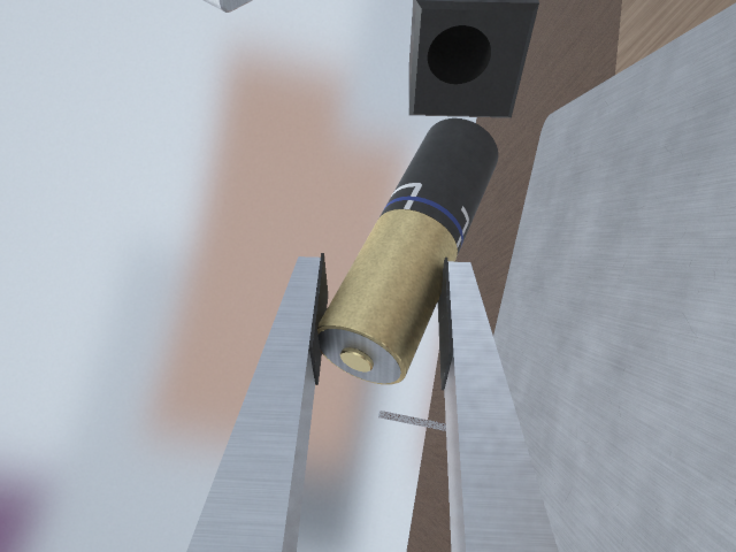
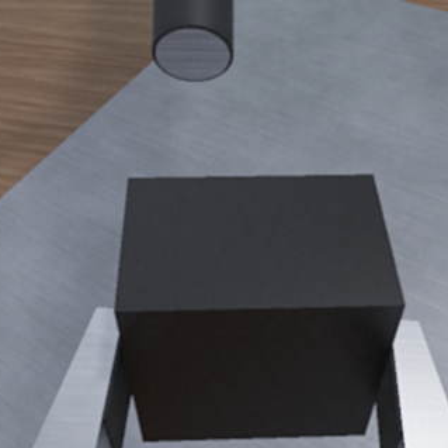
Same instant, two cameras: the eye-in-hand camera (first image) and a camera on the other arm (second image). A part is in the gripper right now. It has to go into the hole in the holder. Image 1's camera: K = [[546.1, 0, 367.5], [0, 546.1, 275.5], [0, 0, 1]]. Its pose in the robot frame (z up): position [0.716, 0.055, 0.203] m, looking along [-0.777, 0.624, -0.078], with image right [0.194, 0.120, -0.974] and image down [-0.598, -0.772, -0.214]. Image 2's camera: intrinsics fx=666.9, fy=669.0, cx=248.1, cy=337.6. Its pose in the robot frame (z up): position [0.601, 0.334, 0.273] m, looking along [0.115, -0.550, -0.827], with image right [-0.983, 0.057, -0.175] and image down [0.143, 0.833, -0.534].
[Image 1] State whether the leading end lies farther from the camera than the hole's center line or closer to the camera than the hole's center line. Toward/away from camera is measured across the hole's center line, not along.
Closer

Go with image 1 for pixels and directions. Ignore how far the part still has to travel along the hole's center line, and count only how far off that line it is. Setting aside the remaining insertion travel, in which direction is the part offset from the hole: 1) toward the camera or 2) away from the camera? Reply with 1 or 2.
1

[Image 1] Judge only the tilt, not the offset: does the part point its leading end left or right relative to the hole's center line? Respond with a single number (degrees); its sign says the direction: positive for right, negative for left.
21

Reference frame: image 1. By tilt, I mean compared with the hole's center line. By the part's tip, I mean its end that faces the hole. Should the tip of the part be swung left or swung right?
It should be swung left.
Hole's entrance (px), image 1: (459, 56)
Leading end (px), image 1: (461, 149)
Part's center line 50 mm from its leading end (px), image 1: (394, 285)
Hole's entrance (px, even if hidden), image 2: (229, 235)
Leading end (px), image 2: (192, 55)
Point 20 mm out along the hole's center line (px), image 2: (226, 172)
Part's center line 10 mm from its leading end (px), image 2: (193, 23)
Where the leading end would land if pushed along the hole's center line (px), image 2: (190, 221)
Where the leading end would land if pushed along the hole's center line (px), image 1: (450, 35)
